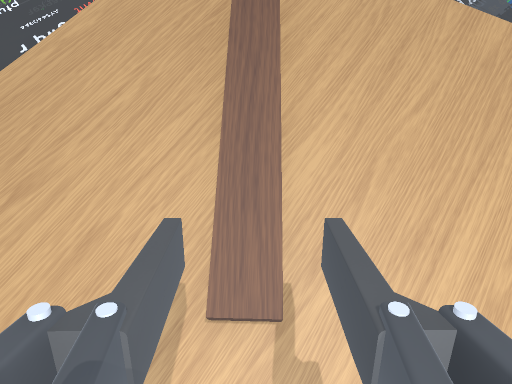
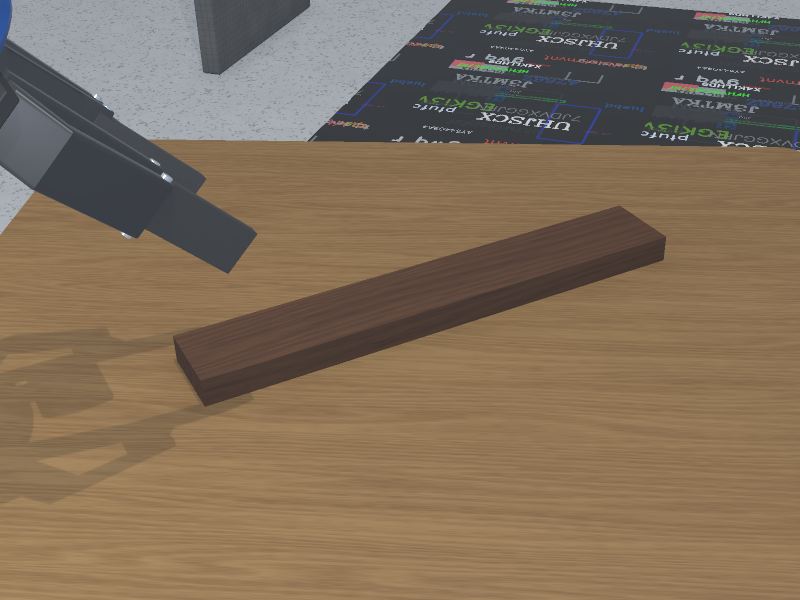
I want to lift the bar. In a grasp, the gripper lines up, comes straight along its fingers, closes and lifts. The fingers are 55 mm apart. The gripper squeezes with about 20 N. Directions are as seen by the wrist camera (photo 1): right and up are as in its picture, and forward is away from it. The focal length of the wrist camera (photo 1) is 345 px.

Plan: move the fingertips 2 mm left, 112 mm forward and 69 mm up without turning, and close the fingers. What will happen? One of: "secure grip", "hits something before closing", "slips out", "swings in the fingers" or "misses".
secure grip

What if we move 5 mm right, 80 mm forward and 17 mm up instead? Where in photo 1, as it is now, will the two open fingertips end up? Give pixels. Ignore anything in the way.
(218, 197) and (306, 197)

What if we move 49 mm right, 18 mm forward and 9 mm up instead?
(302, 217) and (425, 217)
